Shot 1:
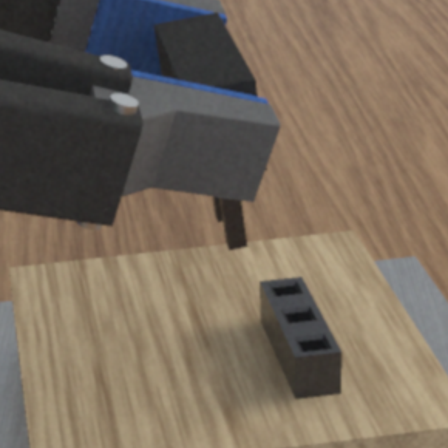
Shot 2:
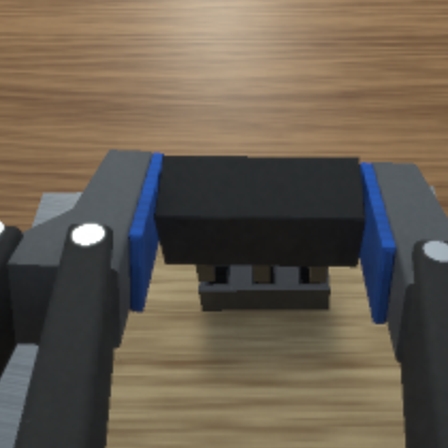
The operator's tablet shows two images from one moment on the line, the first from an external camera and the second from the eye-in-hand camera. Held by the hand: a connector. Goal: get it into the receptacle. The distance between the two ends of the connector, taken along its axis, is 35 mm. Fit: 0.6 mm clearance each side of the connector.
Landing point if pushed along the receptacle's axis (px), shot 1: (228, 324)
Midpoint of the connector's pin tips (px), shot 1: (225, 216)
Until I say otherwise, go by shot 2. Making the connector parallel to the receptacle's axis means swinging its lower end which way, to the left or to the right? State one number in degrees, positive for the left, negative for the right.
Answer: -1.4
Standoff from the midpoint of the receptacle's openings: 24 mm
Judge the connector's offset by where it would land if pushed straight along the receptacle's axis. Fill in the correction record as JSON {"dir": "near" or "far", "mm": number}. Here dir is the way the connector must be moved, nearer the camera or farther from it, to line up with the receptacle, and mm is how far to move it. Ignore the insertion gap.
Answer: {"dir": "far", "mm": 15}
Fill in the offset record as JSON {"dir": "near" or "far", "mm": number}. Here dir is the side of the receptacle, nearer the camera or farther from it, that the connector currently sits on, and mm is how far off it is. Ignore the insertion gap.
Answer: {"dir": "near", "mm": 15}
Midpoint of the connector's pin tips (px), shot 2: (262, 274)
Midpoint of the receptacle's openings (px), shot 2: (264, 273)
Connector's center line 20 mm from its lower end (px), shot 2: (260, 228)
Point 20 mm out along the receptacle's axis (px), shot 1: (298, 227)
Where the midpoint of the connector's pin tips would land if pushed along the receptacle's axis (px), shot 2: (266, 330)
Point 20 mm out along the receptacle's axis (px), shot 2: (260, 227)
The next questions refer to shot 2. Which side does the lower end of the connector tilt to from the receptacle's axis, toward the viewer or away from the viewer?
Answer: Away
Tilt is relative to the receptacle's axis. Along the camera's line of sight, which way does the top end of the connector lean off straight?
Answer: Toward the camera
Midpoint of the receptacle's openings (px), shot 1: (298, 314)
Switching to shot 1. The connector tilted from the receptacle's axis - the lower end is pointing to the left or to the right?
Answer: Right
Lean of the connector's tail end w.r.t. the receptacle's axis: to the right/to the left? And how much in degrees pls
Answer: 5.6° left
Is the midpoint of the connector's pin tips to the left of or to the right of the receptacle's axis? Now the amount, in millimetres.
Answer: 14 mm left
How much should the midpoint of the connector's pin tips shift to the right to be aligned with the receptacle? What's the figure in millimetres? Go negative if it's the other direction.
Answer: 14
